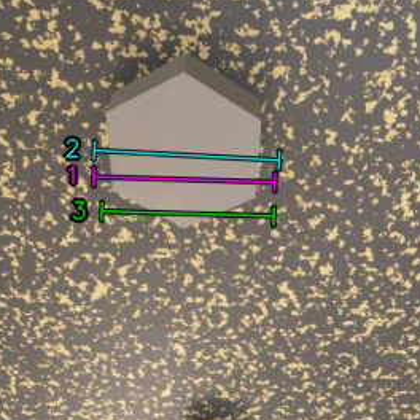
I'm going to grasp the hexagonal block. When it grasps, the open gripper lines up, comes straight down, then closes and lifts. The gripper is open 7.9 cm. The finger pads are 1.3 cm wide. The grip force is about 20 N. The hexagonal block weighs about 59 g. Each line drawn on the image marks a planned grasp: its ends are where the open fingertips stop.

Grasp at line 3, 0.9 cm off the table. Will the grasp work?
No
